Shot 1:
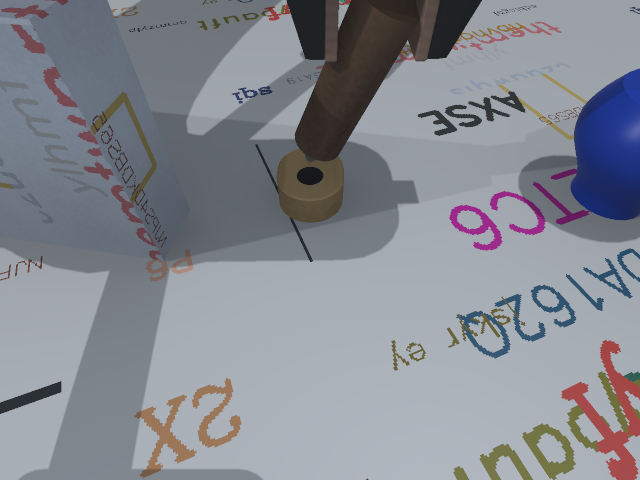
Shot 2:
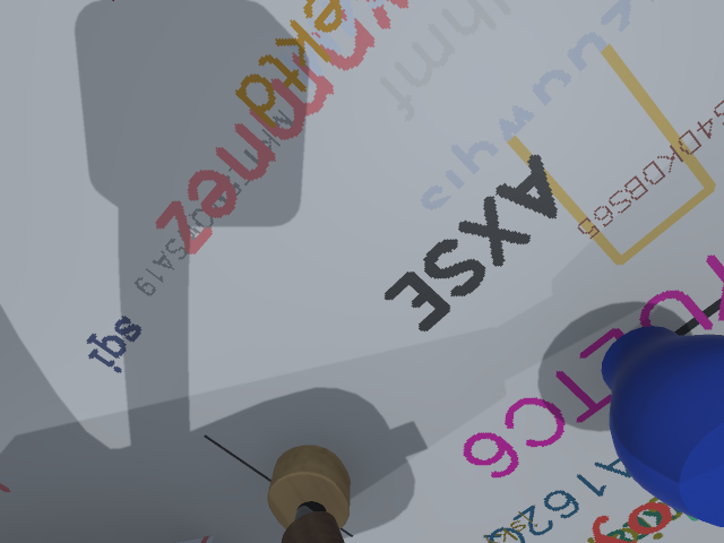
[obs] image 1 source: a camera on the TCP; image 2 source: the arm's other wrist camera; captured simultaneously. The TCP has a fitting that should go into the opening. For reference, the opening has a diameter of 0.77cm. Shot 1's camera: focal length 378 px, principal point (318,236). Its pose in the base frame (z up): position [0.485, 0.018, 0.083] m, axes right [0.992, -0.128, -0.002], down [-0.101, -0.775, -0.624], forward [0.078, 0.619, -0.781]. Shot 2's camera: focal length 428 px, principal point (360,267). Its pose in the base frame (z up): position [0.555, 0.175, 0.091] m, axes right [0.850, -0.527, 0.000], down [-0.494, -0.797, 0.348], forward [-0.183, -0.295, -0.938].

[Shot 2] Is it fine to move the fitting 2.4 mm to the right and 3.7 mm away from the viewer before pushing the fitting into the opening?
Not yet. Swing the fitting's back end 22° to the left and 4° away from the viewer, pivoting on its tip. Then make that move, and push it straight in.
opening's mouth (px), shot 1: (310,175)
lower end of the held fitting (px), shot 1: (309,158)
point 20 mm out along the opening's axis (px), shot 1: (308,114)
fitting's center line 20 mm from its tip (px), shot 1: (336,106)
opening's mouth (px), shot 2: (311,512)
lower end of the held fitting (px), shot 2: (302,510)
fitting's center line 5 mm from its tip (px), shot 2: (307,527)
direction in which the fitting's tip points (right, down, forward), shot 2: [-0.37, -0.31, 0.87]
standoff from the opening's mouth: 2.8 mm
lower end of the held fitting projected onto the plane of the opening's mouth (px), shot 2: (303,500)
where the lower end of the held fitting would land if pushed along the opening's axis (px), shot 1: (310,165)
